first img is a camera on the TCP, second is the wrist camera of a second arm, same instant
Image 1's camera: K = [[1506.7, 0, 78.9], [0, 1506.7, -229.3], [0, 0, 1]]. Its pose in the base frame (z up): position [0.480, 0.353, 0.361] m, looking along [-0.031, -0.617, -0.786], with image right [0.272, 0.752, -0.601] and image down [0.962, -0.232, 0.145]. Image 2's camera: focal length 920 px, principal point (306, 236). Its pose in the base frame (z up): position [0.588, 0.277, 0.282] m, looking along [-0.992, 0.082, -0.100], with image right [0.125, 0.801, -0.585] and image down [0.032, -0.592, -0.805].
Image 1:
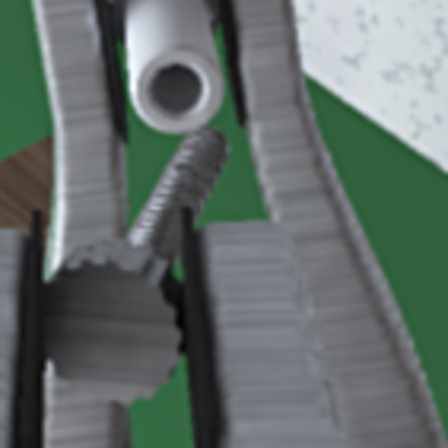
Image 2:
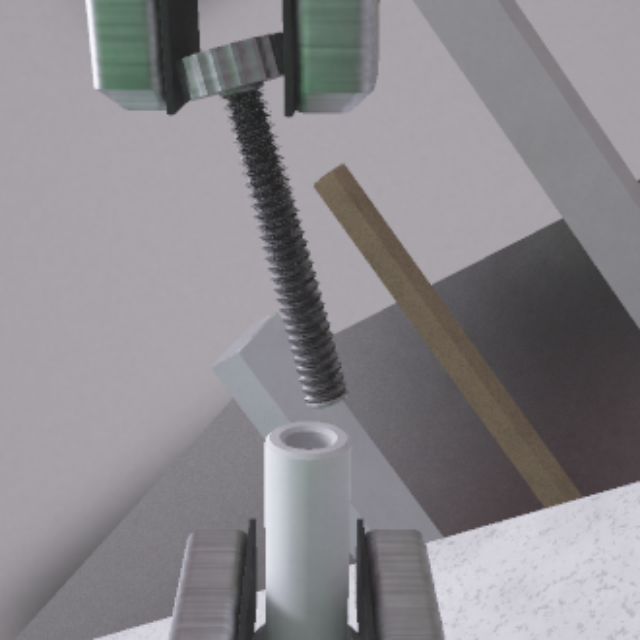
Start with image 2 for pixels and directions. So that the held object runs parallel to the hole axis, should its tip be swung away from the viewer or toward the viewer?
away
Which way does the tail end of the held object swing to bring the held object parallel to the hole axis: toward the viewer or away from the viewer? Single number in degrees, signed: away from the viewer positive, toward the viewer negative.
-3
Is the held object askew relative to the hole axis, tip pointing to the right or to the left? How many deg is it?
16° right
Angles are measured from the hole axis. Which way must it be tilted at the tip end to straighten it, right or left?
left
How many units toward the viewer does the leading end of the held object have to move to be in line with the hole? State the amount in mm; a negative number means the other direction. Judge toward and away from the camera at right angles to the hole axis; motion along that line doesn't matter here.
-3.3
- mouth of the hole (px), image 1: (177, 90)
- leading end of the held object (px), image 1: (206, 146)
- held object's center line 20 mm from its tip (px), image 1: (149, 253)
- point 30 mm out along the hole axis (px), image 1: (203, 254)
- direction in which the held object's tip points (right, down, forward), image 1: [0.28, -0.14, 0.95]
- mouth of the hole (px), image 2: (308, 437)
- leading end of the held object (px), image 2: (327, 400)
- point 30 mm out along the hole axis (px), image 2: (311, 108)
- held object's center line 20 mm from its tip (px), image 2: (266, 179)
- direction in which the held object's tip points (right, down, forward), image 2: [0.26, 0.95, 0.15]
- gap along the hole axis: 4.9 mm
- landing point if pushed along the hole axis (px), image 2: (327, 452)
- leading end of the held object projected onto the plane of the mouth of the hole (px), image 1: (202, 124)
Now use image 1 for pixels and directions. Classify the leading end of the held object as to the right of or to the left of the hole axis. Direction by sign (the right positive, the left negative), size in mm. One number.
+1.6
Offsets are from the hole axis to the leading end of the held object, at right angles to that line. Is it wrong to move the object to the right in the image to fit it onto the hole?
Yes
